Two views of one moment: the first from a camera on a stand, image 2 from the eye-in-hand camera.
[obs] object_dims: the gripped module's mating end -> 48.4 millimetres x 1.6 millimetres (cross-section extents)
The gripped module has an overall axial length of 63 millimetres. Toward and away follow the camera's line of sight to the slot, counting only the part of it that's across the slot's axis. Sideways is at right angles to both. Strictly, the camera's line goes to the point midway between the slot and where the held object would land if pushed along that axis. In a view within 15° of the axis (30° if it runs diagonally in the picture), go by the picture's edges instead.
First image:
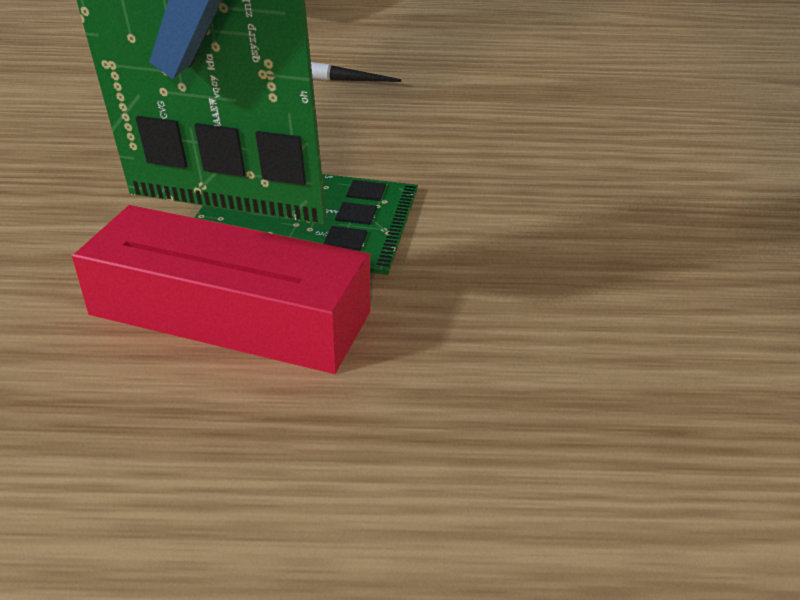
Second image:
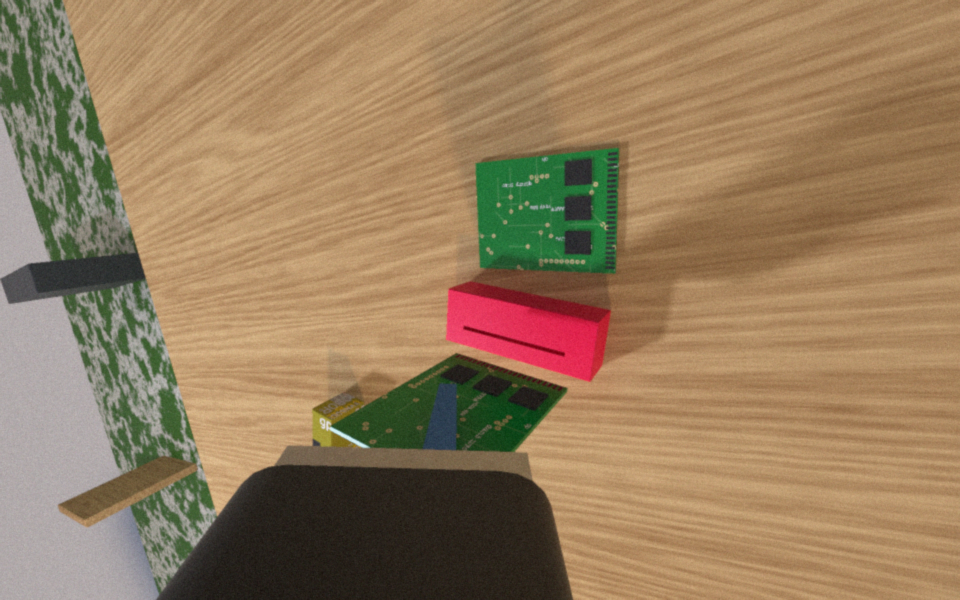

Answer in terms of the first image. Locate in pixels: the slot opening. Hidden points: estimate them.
(210, 261)
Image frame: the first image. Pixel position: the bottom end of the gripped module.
(225, 207)
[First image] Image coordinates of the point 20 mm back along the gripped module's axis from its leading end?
(210, 126)
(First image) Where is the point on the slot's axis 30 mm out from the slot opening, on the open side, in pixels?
(193, 152)
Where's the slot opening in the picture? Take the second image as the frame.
(510, 340)
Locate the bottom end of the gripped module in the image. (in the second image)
(507, 370)
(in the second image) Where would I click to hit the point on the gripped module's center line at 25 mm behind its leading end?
(472, 398)
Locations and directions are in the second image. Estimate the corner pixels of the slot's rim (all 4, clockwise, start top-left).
(463, 325), (564, 352), (564, 356), (463, 329)
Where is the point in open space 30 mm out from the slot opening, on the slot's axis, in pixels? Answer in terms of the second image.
(475, 364)
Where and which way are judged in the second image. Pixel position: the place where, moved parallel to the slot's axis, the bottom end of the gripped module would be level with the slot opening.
(528, 353)
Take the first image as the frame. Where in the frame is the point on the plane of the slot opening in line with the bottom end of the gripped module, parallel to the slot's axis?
(234, 277)
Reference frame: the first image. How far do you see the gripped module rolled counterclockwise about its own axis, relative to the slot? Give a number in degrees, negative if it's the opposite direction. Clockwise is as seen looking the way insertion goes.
1
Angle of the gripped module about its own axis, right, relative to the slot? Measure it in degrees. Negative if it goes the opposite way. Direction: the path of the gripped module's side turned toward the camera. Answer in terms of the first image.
1
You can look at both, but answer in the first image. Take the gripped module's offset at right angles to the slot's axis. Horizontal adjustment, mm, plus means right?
-5 mm
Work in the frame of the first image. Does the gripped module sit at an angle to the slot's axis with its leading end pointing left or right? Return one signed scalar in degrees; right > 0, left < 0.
3
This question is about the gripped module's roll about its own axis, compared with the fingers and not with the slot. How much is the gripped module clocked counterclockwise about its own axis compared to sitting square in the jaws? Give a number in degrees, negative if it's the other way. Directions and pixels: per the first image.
0
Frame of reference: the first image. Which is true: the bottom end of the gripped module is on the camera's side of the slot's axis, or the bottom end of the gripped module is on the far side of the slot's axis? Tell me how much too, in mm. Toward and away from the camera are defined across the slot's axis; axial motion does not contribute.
8 mm to the camera's side
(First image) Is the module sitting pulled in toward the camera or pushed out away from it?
Pulled in toward the camera, 8 mm.
